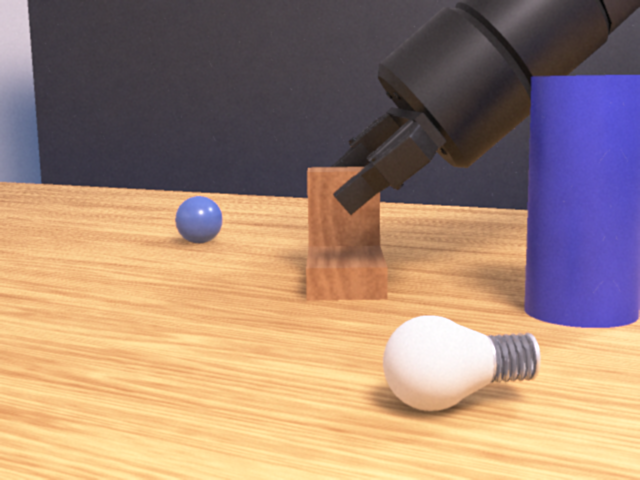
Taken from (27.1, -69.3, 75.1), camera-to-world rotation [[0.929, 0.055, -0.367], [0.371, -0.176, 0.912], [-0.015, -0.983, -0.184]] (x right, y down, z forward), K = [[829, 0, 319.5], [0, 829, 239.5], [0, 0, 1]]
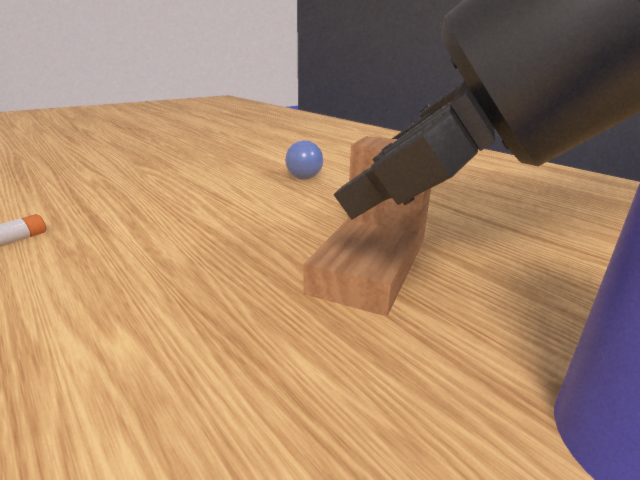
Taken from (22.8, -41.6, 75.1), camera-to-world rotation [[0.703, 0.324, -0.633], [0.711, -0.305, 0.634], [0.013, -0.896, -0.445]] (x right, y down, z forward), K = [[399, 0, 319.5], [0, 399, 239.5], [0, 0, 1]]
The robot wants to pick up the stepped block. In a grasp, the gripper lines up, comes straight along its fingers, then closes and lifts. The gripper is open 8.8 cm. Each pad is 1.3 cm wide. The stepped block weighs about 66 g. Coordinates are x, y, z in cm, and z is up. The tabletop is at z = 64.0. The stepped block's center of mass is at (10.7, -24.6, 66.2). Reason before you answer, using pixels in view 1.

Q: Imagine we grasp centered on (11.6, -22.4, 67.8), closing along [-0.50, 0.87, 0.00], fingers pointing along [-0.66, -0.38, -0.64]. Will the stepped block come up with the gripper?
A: Open fingertips: (358, 198) and (388, 219)
Their height above the table: 3.8 cm
Way in: clear.
The fingers overlap it by 1.2 cm from their tips.
Width at the pads: 2.6 cm
Once gripped, the pads press on it head-on.
Weight: about 66 g
Center of mass: (344, 239)
The pads can hold that.
Answer: Yes
